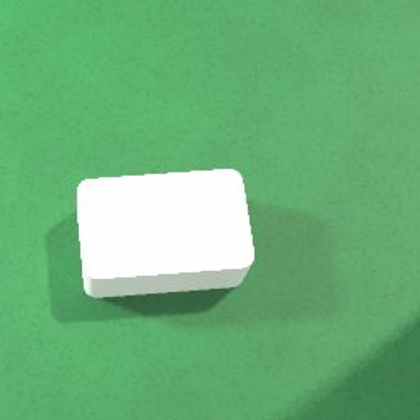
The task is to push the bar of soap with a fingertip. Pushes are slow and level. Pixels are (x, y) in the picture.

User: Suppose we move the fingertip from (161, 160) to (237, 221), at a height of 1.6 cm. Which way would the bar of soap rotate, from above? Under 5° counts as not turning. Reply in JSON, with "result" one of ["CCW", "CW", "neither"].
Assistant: {"result": "CW"}

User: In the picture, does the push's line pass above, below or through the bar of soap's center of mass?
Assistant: Above it

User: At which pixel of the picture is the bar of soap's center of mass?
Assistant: (162, 234)

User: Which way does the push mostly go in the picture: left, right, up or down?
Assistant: right
